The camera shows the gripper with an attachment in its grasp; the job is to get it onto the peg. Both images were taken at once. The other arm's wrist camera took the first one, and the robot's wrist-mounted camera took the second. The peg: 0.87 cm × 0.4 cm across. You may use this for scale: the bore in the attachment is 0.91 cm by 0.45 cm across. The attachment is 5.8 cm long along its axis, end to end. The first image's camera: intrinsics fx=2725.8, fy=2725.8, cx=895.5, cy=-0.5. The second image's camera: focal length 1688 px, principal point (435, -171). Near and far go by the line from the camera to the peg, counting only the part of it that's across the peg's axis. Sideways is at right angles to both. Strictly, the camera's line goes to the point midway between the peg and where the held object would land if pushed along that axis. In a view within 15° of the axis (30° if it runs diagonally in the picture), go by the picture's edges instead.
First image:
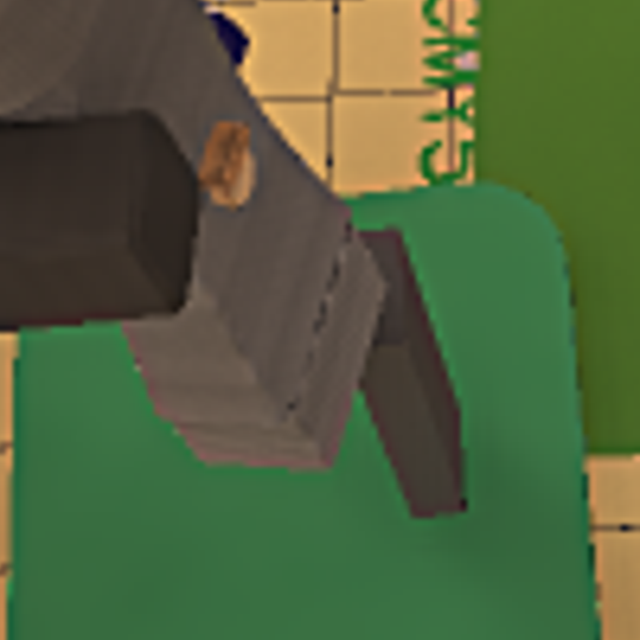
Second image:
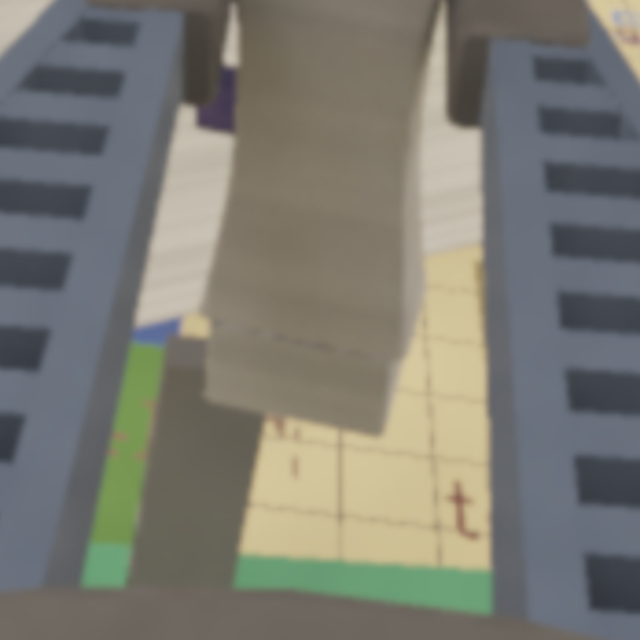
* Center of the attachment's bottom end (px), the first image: (294, 371)
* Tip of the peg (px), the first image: (372, 288)
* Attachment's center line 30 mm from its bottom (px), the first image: (129, 111)
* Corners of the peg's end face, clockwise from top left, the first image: (339, 234), (399, 226), (405, 343), (344, 351)
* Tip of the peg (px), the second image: (220, 354)
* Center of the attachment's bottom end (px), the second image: (307, 377)
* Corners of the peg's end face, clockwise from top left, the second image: (167, 333), (273, 342), (275, 375), (165, 366)
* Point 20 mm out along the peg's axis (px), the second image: (260, 138)
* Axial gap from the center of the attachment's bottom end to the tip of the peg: 2 mm
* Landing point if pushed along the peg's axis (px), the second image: (302, 401)
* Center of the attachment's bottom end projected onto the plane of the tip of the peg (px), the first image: (301, 385)
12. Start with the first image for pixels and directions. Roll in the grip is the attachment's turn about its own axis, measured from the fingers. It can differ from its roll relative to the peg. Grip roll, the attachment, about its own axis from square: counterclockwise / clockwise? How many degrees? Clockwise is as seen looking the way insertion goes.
Clockwise, 11 degrees
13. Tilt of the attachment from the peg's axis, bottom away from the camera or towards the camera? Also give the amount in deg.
Towards, 8 degrees
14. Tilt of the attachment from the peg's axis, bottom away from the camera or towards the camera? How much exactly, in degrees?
Towards, 8 degrees
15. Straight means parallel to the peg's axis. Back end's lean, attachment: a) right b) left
b
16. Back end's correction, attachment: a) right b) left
a
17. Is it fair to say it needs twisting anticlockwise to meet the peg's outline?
Yes
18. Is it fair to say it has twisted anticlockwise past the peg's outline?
No
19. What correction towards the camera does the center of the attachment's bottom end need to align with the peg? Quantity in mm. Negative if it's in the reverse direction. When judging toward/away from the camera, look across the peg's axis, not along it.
-5
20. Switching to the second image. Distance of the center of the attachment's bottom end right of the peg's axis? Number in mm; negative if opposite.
7
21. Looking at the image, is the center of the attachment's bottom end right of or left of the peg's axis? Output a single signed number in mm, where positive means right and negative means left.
7
